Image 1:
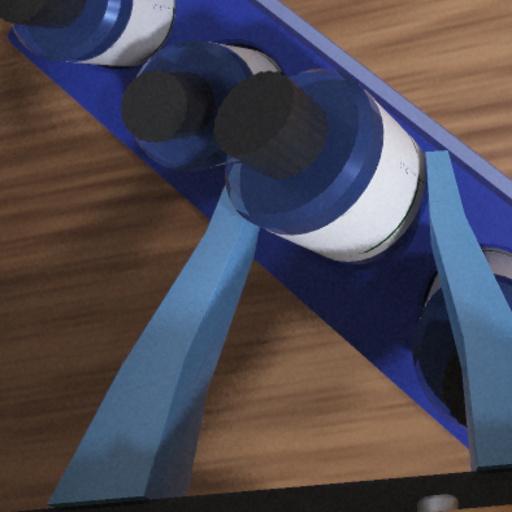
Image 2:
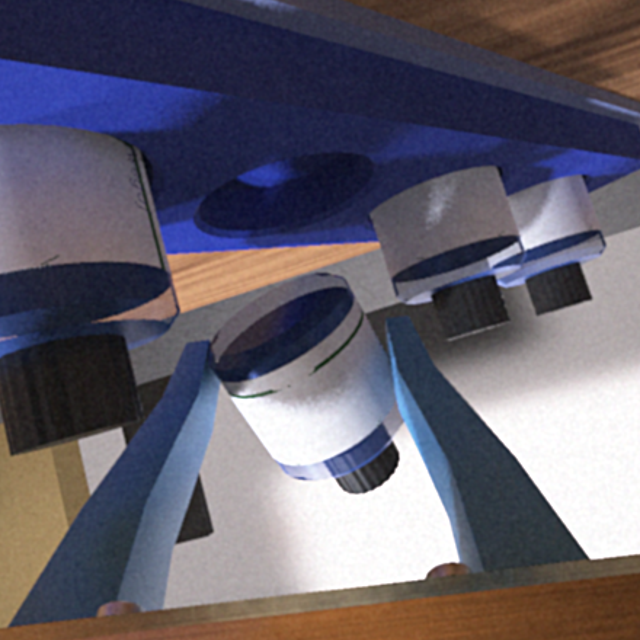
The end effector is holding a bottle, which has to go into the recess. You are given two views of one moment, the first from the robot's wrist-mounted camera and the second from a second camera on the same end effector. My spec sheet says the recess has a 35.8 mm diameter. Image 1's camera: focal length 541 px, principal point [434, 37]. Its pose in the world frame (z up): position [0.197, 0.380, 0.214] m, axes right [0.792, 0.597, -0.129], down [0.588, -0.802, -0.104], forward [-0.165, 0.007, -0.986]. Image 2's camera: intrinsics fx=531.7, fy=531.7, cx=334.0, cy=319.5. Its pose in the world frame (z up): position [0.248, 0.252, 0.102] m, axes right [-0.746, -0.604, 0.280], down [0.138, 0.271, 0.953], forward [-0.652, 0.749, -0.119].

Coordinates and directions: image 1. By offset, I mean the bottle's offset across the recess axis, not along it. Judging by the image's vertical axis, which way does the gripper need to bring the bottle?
Down

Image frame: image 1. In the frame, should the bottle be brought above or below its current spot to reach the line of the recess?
Below

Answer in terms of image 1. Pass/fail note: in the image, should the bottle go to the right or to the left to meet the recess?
To the left

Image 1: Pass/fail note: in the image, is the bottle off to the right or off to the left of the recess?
Off to the right

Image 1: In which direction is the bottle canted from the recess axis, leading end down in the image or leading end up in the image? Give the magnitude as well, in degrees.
27° down

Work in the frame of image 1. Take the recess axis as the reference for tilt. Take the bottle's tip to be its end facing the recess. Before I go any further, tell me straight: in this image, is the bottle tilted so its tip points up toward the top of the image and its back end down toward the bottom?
No

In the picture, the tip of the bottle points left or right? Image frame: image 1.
right

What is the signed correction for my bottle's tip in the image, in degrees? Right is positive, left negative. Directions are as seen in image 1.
-14°
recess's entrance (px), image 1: [352, 205]
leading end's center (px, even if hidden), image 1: [369, 193]
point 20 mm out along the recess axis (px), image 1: [329, 222]
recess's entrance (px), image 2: [289, 201]
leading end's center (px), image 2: [271, 311]
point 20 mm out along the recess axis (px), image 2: [317, 296]
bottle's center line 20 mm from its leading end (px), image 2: [317, 384]
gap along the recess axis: 19 mm
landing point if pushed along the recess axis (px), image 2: [247, 224]
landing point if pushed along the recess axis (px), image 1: [386, 180]

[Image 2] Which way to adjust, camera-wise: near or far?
Near.

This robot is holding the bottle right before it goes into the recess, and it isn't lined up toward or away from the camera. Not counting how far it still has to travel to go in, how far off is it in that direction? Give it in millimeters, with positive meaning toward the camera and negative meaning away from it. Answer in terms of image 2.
-7 mm
